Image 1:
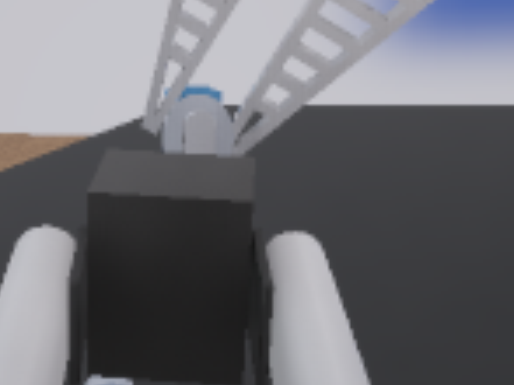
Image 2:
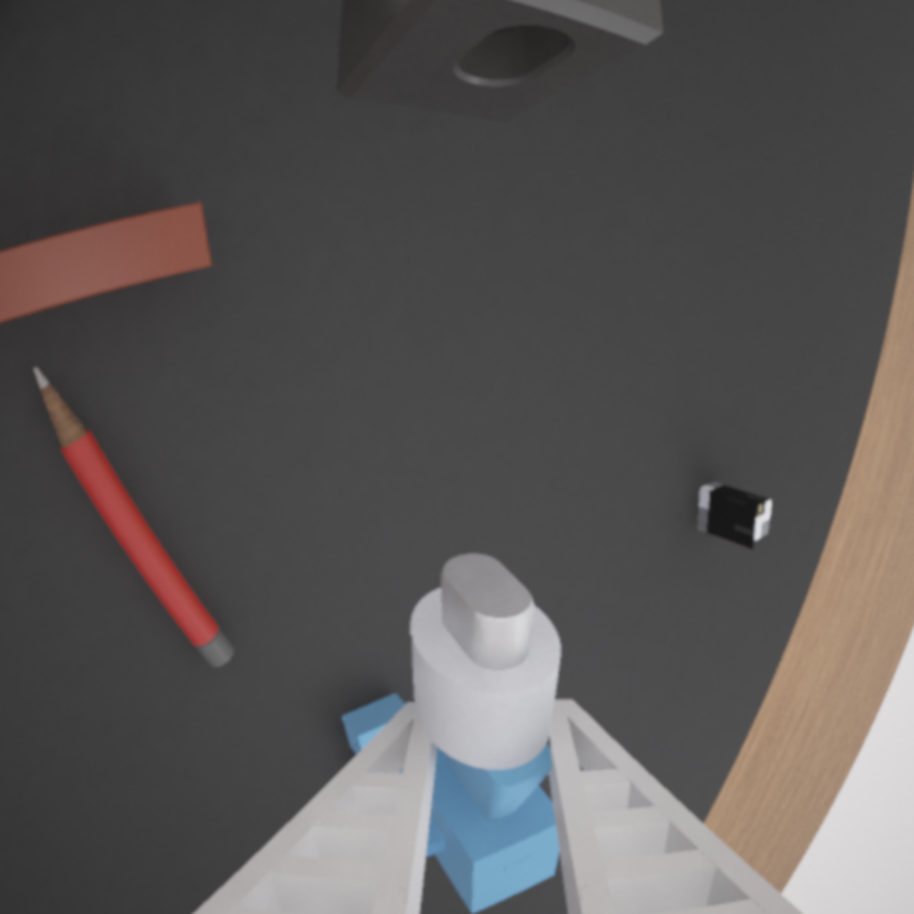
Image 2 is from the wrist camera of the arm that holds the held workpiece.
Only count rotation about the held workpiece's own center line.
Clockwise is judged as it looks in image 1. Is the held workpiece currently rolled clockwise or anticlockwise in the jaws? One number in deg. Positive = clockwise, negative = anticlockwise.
-29
